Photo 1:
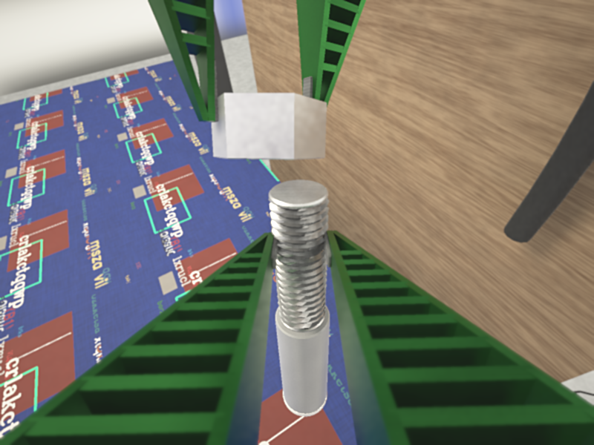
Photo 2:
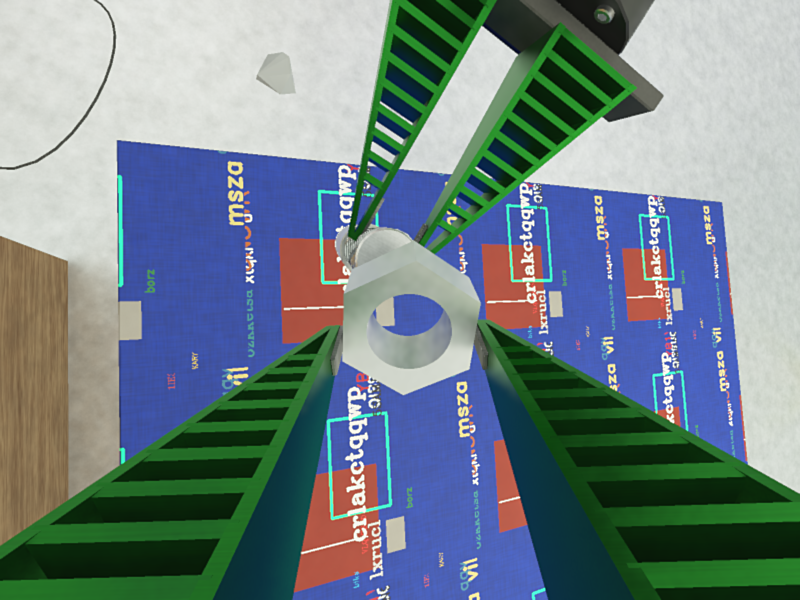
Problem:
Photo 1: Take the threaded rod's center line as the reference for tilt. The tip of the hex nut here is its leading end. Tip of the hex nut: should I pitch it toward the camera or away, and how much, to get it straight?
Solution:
Away, 17.2°
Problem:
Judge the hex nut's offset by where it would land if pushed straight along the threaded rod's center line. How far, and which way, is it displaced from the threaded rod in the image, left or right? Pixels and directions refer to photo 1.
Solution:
9.0 mm left
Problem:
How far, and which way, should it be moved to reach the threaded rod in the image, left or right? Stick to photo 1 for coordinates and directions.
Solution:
9.0 mm right
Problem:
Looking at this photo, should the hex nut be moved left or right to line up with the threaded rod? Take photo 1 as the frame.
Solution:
It should be moved right.
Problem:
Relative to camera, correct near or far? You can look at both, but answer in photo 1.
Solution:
Near
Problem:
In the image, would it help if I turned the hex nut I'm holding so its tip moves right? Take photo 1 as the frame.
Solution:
Yes
